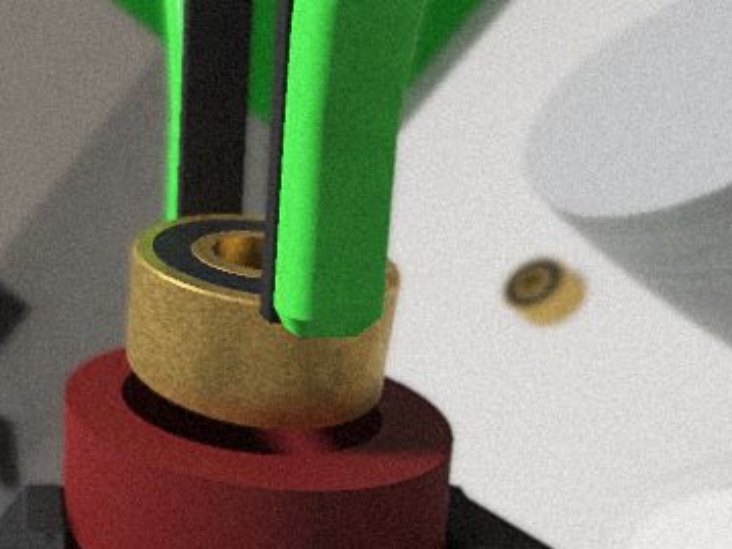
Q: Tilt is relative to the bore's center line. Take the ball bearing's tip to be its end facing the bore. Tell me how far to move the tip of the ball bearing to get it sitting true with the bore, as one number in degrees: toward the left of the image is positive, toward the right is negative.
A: -3°

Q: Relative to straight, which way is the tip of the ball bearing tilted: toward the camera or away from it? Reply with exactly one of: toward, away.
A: away

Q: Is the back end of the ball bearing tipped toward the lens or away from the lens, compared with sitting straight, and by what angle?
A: Toward the lens, 8°
